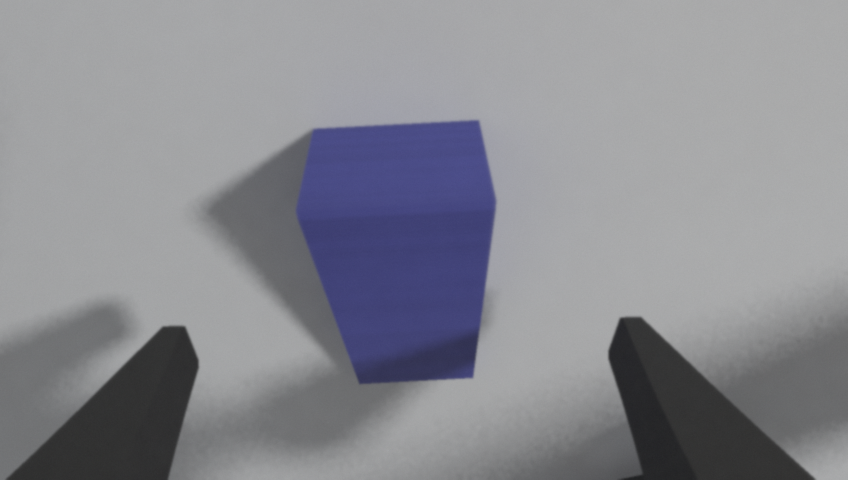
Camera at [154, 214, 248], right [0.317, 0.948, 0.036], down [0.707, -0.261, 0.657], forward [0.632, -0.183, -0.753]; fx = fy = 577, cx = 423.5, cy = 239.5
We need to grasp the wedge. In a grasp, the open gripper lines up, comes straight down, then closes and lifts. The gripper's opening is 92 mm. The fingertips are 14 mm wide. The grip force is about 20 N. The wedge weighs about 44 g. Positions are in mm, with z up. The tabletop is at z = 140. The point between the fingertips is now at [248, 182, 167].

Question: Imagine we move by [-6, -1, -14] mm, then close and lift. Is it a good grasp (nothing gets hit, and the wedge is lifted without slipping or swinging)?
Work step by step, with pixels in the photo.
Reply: Open fingertips: [186, 281] and [588, 274]
Their height above the table: 13 mm
Way in: clear.
The fingers overlap it by 8 mm from their tips.
Width at the pads: 34 mm
Once gripped, the pads press on it head-on.
Weight: about 44 g
Center of mass: [405, 265], 0 mm horizontally from the middle of where it's gripped
The pads can hold that.
Answer: Yes
